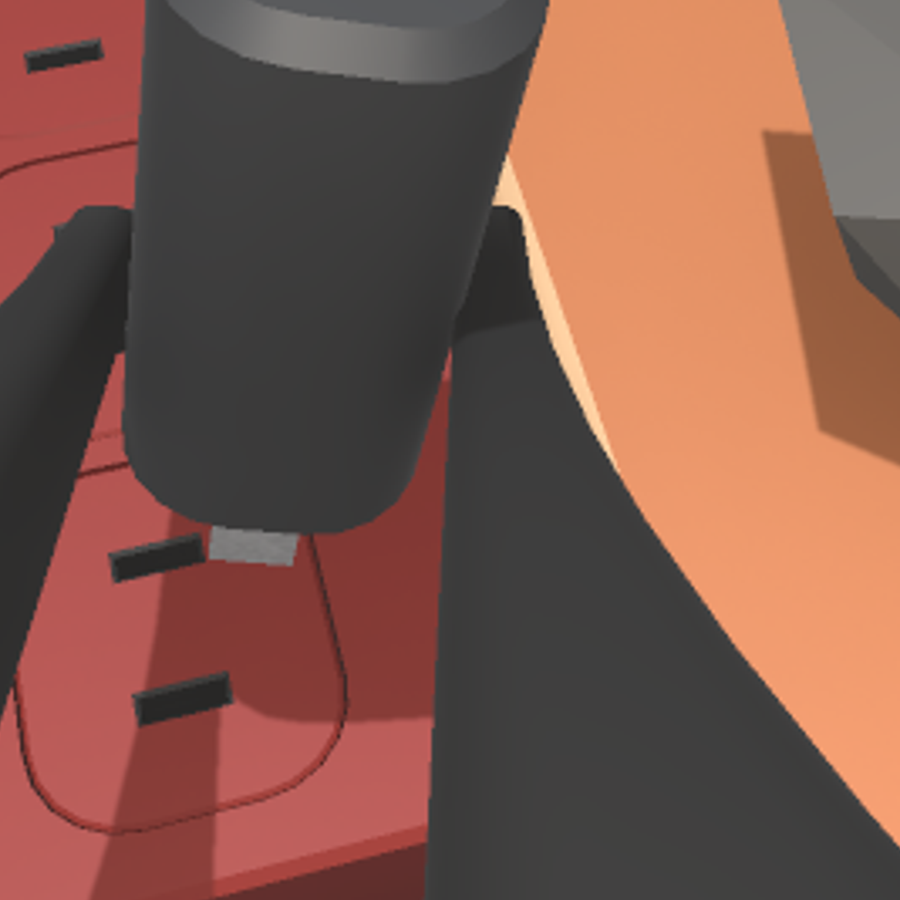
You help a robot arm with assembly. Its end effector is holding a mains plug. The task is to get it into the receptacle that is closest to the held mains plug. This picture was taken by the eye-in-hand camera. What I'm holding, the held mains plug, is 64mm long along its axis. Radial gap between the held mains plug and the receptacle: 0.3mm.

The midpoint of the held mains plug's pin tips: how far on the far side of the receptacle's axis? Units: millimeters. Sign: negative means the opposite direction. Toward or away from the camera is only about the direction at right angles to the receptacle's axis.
3.9
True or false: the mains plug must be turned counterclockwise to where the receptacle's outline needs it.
True
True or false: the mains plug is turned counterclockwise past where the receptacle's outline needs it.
False
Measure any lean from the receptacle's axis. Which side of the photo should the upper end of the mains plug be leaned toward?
The left.
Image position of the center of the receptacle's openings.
(169,626)
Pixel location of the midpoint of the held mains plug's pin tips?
(256,483)
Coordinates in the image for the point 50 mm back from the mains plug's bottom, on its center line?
(331,35)
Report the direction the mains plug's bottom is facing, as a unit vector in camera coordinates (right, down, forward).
[-0.18, 0.61, 0.77]
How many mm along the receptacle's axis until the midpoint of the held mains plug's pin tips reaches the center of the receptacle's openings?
12.3 mm
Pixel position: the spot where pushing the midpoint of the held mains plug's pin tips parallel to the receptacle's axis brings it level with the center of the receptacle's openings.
(270,554)
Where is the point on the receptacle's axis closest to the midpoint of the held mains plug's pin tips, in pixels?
(148,558)
